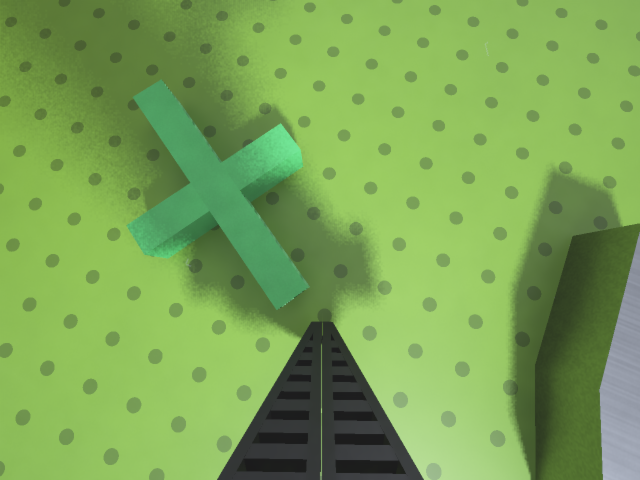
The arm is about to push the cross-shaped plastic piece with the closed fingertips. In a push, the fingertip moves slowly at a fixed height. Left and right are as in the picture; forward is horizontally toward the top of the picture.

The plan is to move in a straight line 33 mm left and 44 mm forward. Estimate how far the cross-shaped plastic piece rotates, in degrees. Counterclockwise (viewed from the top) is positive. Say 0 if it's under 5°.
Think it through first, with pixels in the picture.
The push goes from (322, 336) to (252, 239).
In the picture, it goes mostly up.
The center of mass is at (222, 193).
The push's line passes through the center of mass.
Pushing up, through the center of mass, slides it with almost no turn.
Answer: 0

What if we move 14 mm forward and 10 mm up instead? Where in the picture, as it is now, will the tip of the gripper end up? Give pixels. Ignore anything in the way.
(321, 307)

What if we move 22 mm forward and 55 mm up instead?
(321, 291)
